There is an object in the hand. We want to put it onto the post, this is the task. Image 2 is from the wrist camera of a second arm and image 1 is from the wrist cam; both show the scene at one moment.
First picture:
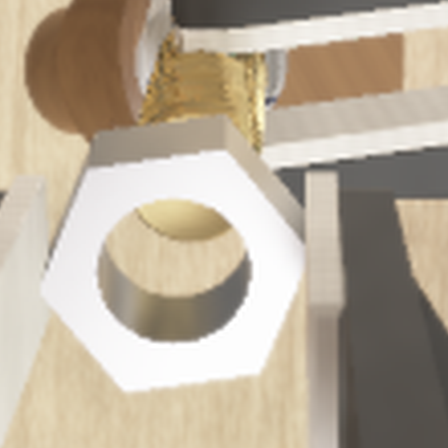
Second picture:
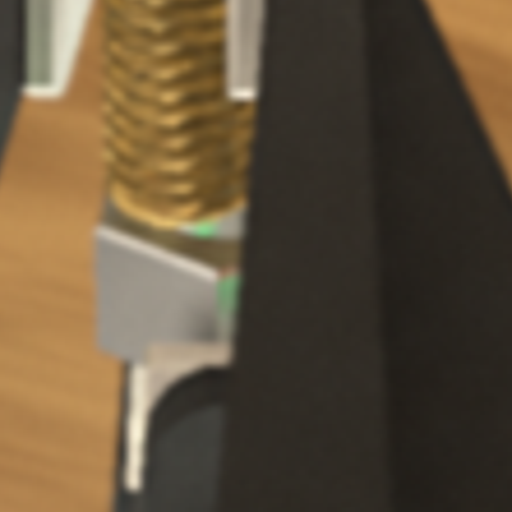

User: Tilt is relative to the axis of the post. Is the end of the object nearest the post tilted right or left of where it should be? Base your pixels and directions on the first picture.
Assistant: left
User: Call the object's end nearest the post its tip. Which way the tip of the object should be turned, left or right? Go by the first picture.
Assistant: It should be turned to the right.
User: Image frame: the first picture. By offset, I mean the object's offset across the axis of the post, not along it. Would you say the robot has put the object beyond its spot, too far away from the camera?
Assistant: Yes
